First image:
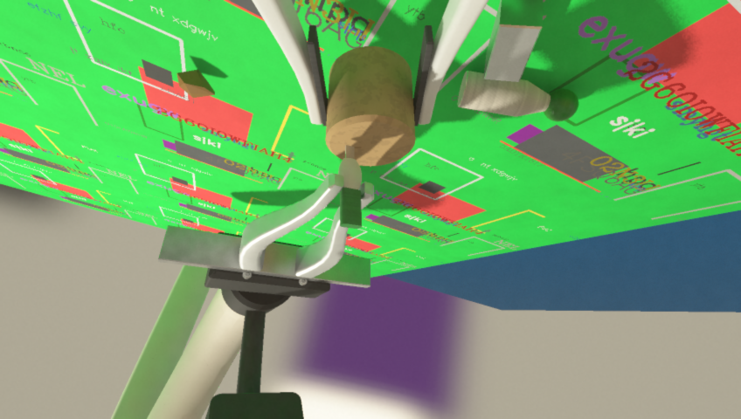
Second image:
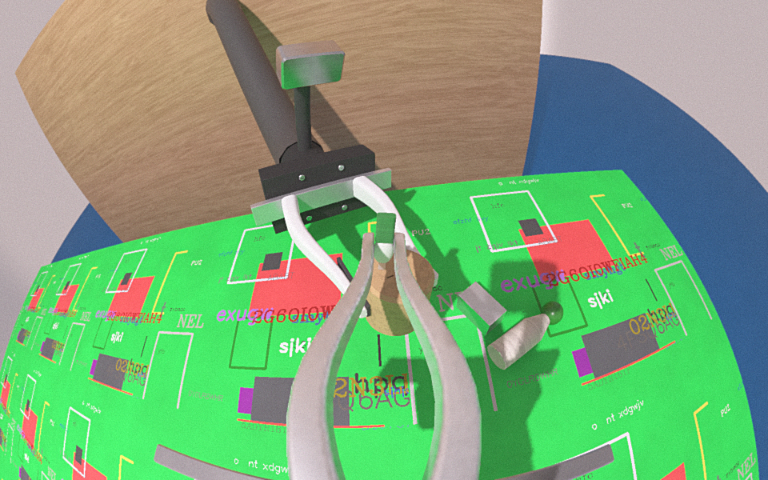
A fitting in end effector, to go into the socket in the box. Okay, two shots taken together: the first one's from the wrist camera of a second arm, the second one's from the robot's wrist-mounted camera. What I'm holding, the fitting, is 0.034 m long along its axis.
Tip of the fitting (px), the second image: [381, 269]
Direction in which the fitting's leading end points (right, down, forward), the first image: [-0.04, -0.93, 0.37]
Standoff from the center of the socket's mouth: 2.2 mm
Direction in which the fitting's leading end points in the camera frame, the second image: [-0.07, 0.74, 0.67]
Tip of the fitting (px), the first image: [349, 146]
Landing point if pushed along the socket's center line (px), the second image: [381, 272]
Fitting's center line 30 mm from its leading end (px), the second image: [386, 222]

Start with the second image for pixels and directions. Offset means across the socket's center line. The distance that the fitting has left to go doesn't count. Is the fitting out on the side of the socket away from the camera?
Yes

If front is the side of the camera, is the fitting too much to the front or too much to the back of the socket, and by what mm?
Too much to the back, 2.5 mm.
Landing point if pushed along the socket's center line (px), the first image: [349, 141]

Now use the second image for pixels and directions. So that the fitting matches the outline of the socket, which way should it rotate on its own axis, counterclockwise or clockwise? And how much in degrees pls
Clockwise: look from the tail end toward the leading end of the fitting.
Unclear from this view: somewhere between 17° counterclockwise and 57° counterclockwise. A closer look or another angle would help.
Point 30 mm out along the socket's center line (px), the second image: [393, 231]
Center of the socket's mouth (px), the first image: [356, 147]

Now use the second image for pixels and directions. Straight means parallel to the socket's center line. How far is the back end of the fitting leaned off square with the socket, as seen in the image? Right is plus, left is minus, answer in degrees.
2°

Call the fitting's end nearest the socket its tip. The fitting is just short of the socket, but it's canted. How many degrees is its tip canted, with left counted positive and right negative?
+2°
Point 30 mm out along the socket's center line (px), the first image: [355, 214]

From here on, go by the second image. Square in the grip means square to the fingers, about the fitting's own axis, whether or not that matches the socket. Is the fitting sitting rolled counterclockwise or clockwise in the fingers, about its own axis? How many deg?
Unclear from this view: somewhere between 12° clockwise and 28° counterclockwise. I'd look again from closer, or from another side.
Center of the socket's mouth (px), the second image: [390, 276]

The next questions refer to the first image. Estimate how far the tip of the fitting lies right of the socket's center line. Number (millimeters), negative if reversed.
-2.9
